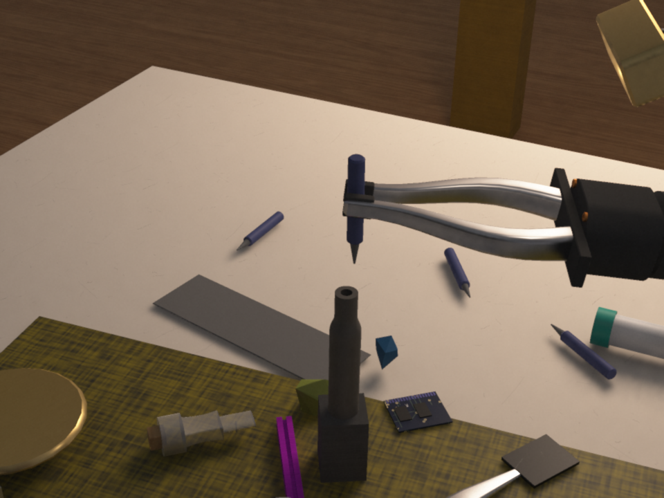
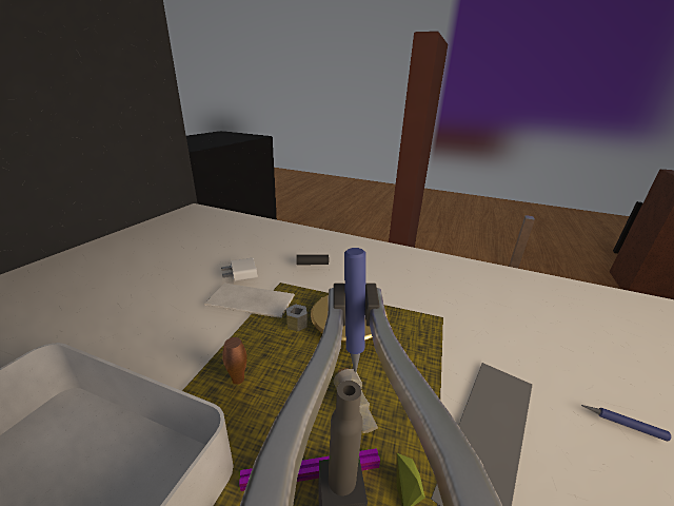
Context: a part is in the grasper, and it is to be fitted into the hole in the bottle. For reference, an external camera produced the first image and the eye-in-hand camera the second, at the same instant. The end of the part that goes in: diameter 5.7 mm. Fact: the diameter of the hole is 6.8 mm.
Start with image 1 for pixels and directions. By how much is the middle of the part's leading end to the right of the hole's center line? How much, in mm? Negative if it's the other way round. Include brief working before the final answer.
Lower end at (354, 263), hole at (346, 292)
Gap along the axis ≈ 18.3 mm
Pushed straight in, it lands at (353, 290)
Its miss has a component of 6.9 px right
Scale that way ≈ 1.78 px/mm
Offset = 6.9 / 1.78 = 3.9 mm
Answer: 3.9

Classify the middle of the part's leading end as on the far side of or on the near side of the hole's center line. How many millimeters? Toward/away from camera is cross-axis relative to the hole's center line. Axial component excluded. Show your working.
Image 1: lower end at (354, 263), hole at (346, 292)
Image 2: lower end at (355, 371), hole at (349, 390)
Let g be the gap along the axis, d the offset away from image 1's camera, and s the offset to the right in image 1
s ≈ 3.9 mm
In image 1 it looks 16.2 mm out along the axis: 0.82 g + 0.57 d = 16.2
In image 2 it looks 2.3 mm across the axis (right is positive): 0.99 d + 0.11 s = 2.3
Solving: g = 18.4 mm, d = 1.9 mm
Answer: Far side, 1.9 mm

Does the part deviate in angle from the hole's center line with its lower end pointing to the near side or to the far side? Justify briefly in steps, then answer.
Lower end at (354, 263)
50 mm back along its center line: (356, 186)
If it were straight, that would be at (356, 183)
The difference has a component of 2.9 px to the near side
At about 0.9 px/mm, that's 2.9 / 0.9 = 3.2 mm
Its upper end leans asin(3.2 / 50) = 4° that way, so its lower end points to the far side
Answer: Far side
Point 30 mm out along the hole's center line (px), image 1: (347, 247)
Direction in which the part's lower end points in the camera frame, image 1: [0.00, 0.81, 0.58]
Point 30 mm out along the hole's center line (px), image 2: (352, 348)
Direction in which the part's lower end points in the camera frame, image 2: [0.03, 0.89, 0.45]
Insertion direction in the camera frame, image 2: [-0.04, 0.89, 0.46]
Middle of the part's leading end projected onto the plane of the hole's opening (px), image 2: (353, 396)

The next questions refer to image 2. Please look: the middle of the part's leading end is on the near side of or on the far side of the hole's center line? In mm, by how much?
Near side, 3.6 mm

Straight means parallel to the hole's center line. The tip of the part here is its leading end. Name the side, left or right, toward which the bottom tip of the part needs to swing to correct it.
left

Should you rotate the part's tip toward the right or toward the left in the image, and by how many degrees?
Toward the left, 4°
